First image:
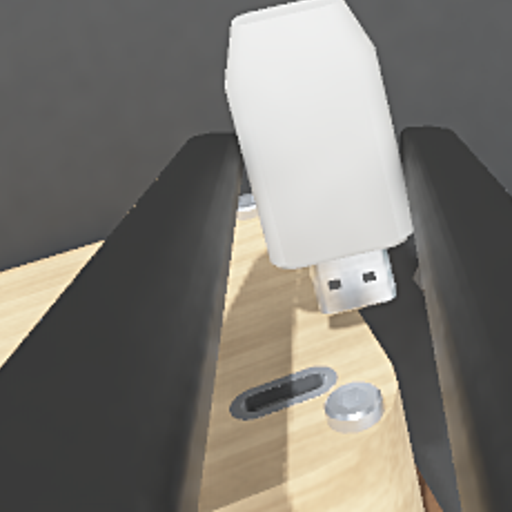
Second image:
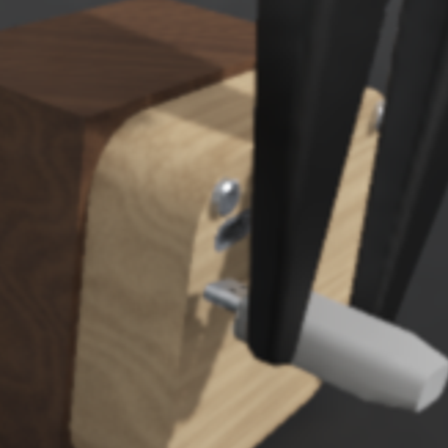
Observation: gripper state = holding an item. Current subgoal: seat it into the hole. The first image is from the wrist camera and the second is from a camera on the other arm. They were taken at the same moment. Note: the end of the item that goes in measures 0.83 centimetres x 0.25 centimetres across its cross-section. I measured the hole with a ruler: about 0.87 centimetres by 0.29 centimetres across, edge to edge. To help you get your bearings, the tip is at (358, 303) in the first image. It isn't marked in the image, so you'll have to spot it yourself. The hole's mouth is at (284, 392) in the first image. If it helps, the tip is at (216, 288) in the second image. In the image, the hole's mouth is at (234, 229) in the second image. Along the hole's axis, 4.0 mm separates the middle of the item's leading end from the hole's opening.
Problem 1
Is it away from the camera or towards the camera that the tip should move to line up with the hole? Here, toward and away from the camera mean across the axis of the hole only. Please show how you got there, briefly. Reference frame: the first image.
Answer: The first image: tip at (358, 303), hole at (284, 392)
The second image: tip at (216, 288), hole at (234, 229)
Let g be the gap along the axis, d the offset away from the first image's camera, and s the offset to the right in the first image
s ≈ 9.3 mm
In the first image it looks 6.2 mm out along the axis: 0.84 g + 0.54 d - 0.03 s = 6.2
In the second image it looks 8.6 mm across the axis (down is positive): 0.94 d + 0.35 s = 8.6
Solving: g = 4.1 mm, d = 5.7 mm
Answer: towards
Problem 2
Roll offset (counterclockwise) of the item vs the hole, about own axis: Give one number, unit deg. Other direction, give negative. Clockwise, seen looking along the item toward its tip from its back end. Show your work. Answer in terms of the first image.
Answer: Across its tip, its midline runs from (320, 312) to (396, 294)
Matched to the hole, that would run from (321, 317) to (394, 289)
So it's rolled about 15° clockwise
Answer: -15
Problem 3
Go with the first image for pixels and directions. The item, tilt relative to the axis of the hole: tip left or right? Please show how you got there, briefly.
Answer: Tip at (358, 303)
30 mm back along its center line: (292, 32)
If it were straight, that would be at (300, 31)
The difference has a component of 8.4 px left
At about 10.16 px/mm, that's 8.4 / 10.16 = 0.8 mm
Its back end leans asin(0.8 / 30) = 2° that way, so its tip points right
Answer: right
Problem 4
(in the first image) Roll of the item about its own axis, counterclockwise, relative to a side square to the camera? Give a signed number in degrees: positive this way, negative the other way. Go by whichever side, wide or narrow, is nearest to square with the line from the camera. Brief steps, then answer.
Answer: Across its tip, its midline runs from (320, 312) to (396, 294)
Square to the camera, that would run from (320, 314) to (396, 292)
So it's rolled about 5° clockwise
Answer: -5
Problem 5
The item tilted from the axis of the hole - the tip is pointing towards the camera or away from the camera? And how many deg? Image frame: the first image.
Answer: towards, 1°
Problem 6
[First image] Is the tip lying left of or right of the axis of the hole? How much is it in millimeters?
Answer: right, 9.3 mm
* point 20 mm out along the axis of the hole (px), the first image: (240, 207)
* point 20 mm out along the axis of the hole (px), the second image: (356, 278)
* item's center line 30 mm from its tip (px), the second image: (416, 378)
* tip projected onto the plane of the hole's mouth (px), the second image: (192, 277)
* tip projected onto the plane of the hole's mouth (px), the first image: (365, 337)
